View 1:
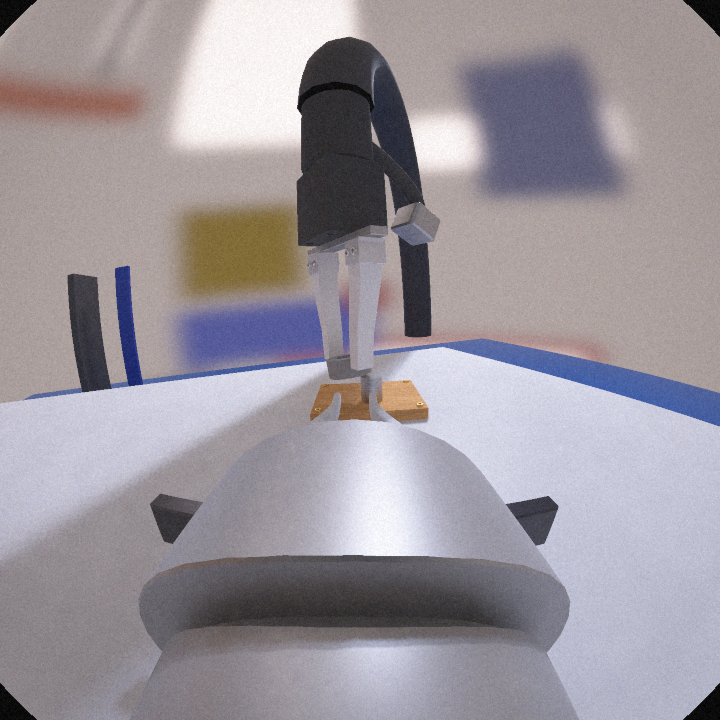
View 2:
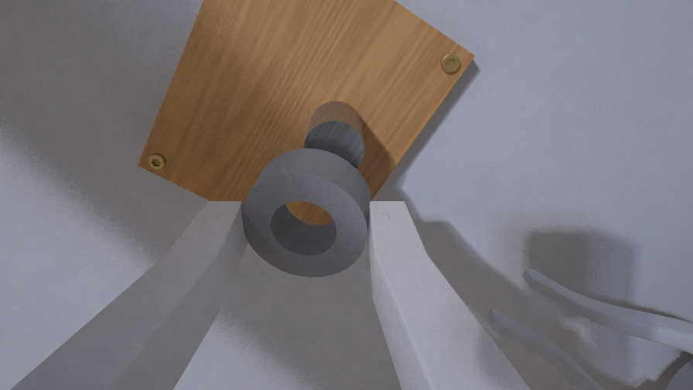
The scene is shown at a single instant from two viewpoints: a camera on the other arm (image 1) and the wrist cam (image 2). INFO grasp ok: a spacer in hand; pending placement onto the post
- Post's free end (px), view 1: [371, 375]
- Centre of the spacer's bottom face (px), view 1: [350, 374]
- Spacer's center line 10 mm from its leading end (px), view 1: [348, 361]
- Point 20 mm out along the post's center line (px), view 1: [370, 350]
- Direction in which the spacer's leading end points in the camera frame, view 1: [0.18, 0.97, 0.14]
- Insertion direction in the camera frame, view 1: [0.05, 0.98, 0.21]
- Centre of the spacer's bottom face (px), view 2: [313, 200]
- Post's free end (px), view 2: [334, 150]
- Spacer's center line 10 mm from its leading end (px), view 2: [306, 220]
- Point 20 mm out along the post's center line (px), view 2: [332, 180]
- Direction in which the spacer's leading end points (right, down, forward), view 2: [0.13, -0.53, 0.84]
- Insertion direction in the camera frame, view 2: [0.00, -0.46, 0.89]
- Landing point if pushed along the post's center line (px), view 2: [314, 196]
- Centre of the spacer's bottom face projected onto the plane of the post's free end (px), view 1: [351, 377]
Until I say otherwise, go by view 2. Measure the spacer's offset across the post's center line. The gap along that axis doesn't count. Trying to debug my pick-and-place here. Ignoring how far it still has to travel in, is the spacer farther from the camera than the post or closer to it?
Farther
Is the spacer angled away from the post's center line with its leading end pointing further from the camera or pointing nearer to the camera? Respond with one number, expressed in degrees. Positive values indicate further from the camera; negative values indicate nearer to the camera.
-5
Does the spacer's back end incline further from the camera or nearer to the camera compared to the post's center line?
Further
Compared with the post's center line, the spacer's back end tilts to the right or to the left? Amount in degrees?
Left, 7°
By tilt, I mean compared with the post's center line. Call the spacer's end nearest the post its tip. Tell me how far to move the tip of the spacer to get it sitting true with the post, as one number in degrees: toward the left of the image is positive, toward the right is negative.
7°
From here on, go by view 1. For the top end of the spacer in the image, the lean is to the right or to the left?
left
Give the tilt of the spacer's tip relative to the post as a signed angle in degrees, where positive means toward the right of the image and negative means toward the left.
+8°
